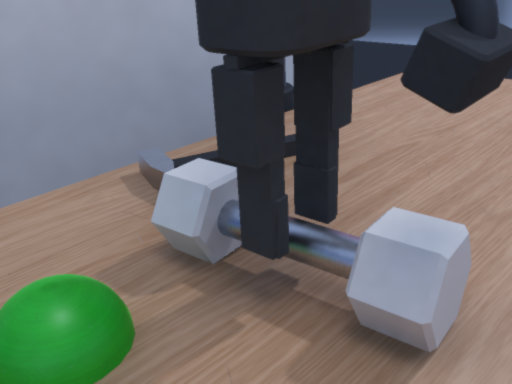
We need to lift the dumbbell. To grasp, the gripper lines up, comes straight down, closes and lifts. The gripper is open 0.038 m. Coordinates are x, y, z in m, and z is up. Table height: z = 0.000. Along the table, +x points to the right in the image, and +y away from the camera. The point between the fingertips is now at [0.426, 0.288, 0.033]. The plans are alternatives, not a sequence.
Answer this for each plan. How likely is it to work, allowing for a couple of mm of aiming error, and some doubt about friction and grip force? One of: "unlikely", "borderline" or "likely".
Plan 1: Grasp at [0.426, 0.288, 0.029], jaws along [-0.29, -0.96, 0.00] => unlikely
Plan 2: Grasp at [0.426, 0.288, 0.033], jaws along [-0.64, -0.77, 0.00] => unlikely
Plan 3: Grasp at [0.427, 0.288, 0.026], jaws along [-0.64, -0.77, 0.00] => borderline
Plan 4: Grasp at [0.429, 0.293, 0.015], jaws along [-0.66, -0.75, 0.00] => likely
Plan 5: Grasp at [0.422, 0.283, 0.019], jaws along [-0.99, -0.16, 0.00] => unlikely
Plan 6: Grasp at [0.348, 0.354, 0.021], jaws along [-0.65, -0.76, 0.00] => unlikely
